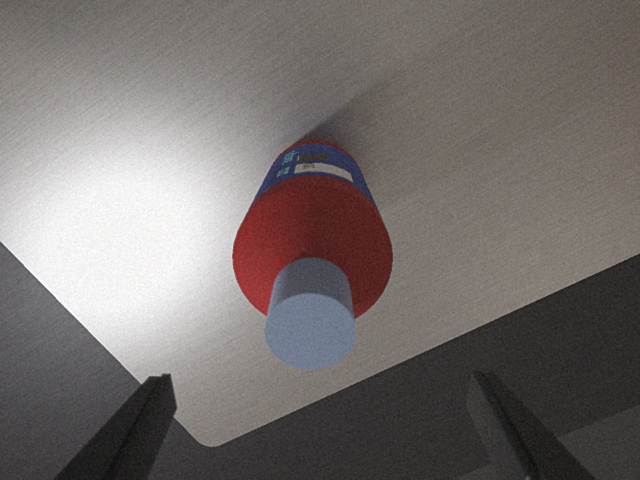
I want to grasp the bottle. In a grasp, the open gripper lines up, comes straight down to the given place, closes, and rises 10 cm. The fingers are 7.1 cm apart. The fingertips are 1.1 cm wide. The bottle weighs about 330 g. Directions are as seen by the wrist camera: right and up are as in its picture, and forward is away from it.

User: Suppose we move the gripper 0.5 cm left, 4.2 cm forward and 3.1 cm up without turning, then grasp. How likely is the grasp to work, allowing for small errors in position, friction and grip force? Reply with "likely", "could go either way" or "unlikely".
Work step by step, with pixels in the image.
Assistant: Open fingertips: (204, 256) and (408, 254)
Their height above the table: 13.9 cm
Way in: clear.
The fingers overlap it by 2.4 cm from their tips.
They meet a corner or a slope.
That's too steep for friction to hold.
Answer: unlikely
